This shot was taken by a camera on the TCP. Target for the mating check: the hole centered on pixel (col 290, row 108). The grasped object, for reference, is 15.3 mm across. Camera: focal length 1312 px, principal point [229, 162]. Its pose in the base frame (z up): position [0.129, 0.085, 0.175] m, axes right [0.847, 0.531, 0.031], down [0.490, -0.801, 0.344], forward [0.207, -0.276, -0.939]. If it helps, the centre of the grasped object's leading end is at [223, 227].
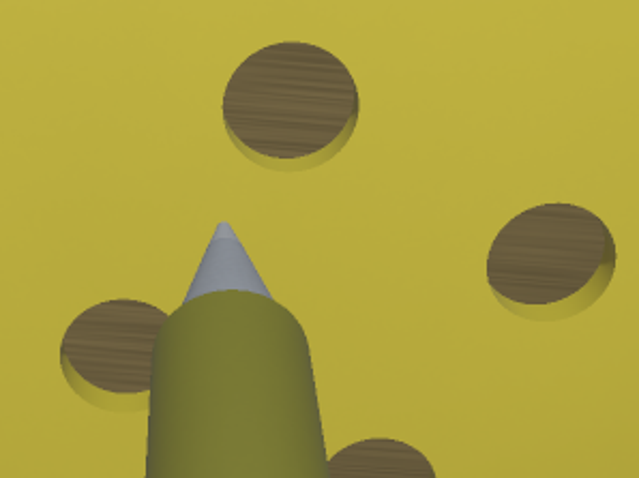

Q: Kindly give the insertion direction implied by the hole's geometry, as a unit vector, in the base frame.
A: [0.00, 0.00, -1.00]

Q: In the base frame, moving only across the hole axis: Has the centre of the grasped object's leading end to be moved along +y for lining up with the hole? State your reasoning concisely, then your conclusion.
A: Move right ≈ 9.9 mm, along [0.76, 0.65, 0.00]
Move to the far side ≈ -11.1 mm, along [0.65, -0.76, 0.00]
y: 9.9 × 0.65 + -11.1 × -0.76 = 14.9 mm
Answer: yes

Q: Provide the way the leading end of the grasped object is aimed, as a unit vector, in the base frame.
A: [-0.02, 0.04, -1.00]

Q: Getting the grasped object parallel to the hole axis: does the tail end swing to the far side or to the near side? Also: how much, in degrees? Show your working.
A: Leading end at [223, 227]
30 mm back along its center line: [230, 361]
If it were straight, that would be at [232, 349]
The difference has a component of 11.7 px to the far side
At about 9.26 px/mm, that's 11.7 / 9.26 = 1.3 mm
Its tail end leans asin(1.3 / 30) = 2° that way, so its leading end points to the near side
Answer: 2 degrees to the near side

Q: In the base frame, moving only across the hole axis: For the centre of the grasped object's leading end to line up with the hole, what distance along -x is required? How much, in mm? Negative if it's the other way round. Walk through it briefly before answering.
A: Move right ≈ 9.9 mm, along [0.76, 0.65, 0.00]
Move to the far side ≈ -11.1 mm, along [0.65, -0.76, 0.00]
x: 9.9 × 0.76 + -11.1 × 0.65 = 0.3 mm
Answer: -0.3

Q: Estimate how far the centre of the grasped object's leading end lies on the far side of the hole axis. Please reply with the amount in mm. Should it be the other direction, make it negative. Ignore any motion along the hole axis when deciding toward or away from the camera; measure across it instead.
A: 11.1
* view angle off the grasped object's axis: 25 degrees
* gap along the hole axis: 6.7 mm
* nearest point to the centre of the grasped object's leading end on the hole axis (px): [295, 125]
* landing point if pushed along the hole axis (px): [222, 206]
